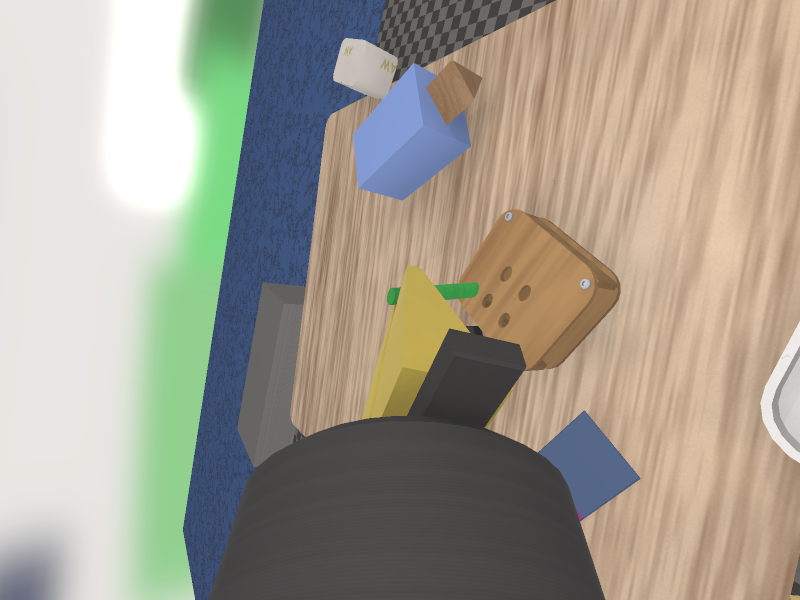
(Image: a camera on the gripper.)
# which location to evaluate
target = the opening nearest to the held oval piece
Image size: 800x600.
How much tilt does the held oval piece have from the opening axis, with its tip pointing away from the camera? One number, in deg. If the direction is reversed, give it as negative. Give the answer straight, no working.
-6

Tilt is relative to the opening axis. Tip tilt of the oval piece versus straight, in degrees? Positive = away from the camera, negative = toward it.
-6°

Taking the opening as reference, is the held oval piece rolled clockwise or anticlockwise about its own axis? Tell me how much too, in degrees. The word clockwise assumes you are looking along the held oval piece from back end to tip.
4° clockwise

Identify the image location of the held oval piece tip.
(474, 290)

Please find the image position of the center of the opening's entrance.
(524, 293)

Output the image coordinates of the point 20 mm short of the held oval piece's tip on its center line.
(433, 293)

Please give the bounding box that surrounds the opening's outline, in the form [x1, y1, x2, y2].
[518, 285, 530, 300]

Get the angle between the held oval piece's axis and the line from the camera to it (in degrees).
50

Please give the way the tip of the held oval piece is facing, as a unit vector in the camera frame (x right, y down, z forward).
[0.86, -0.07, 0.51]

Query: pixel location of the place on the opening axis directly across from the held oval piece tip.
(477, 287)

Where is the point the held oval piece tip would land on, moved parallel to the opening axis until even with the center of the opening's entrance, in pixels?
(521, 295)
